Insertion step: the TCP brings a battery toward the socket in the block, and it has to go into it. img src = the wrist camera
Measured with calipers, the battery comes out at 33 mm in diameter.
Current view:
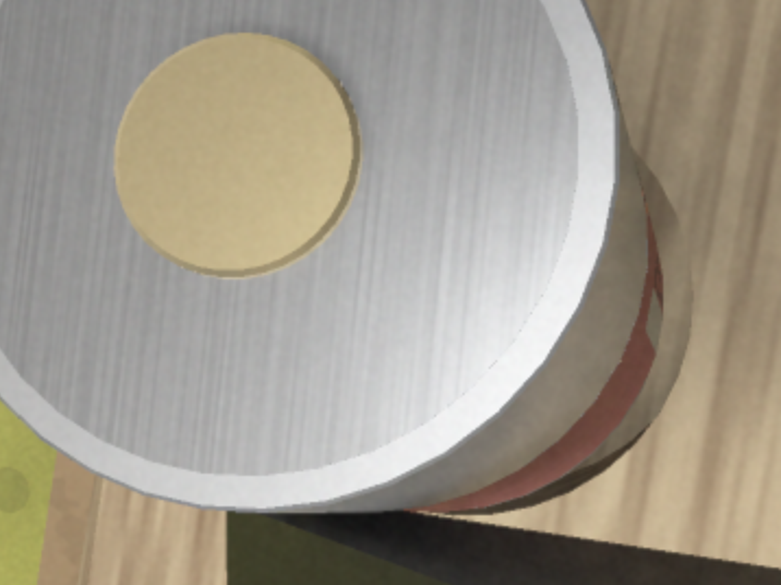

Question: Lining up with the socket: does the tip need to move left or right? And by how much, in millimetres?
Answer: 0.6 mm right

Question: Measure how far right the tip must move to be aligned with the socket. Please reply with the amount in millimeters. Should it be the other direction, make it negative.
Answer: 0.6

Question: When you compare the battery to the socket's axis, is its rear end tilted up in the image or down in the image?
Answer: Up

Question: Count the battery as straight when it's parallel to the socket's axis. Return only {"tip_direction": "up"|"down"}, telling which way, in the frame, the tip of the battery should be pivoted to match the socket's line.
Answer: {"tip_direction": "up"}

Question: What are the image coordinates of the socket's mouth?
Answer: (449,295)

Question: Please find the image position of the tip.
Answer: (430,296)

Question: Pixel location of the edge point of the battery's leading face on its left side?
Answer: (221,291)

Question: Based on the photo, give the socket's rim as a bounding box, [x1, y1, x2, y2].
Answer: [233, 74, 692, 514]

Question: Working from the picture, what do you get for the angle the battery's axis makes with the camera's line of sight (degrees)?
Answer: 10

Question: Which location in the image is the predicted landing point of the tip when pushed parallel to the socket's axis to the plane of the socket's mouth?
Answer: (442,294)
